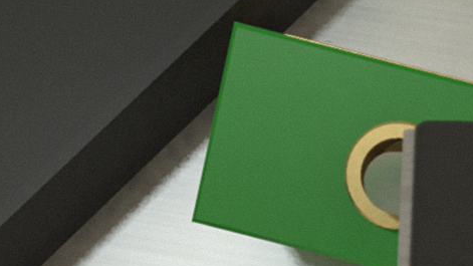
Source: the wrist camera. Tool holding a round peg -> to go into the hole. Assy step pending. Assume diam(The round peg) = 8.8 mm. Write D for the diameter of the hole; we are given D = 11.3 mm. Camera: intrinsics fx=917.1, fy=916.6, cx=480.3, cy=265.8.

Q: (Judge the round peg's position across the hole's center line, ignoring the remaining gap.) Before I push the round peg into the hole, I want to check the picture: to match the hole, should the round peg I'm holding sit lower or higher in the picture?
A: higher

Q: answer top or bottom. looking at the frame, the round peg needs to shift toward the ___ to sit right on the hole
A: top

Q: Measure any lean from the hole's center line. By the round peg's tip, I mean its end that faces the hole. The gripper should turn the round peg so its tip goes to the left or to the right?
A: So the tip goes to the right.

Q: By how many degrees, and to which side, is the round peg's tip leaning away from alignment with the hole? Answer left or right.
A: 22 degrees, left
